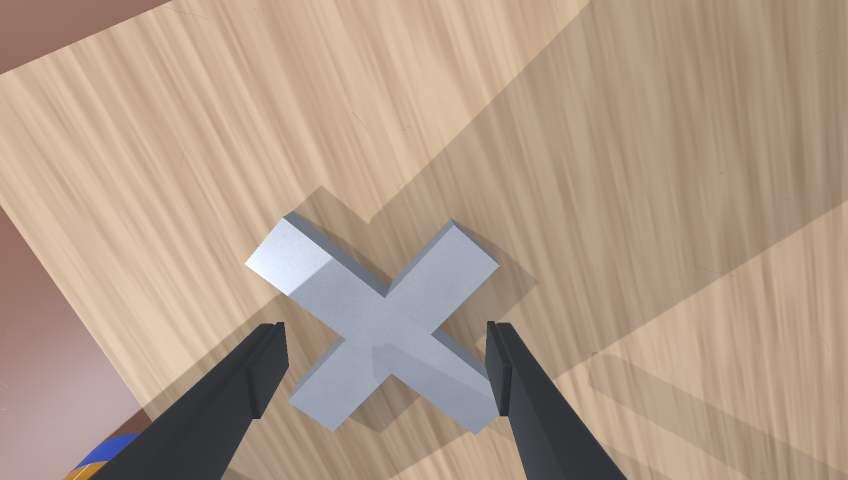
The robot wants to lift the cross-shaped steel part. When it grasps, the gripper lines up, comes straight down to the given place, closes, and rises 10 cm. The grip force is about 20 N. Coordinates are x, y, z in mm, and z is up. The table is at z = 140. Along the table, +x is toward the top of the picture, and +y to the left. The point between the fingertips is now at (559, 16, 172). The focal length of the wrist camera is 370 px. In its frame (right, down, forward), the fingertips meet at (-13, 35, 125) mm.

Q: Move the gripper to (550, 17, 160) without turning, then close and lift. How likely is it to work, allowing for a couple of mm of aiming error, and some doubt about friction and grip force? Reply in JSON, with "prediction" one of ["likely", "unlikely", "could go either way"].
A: {"prediction": "unlikely"}

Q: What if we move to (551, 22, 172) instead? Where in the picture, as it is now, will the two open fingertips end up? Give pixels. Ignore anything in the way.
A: (272, 366) and (467, 365)

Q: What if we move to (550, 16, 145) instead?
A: (311, 327) and (473, 326)

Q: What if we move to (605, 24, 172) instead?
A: (245, 211) and (467, 211)
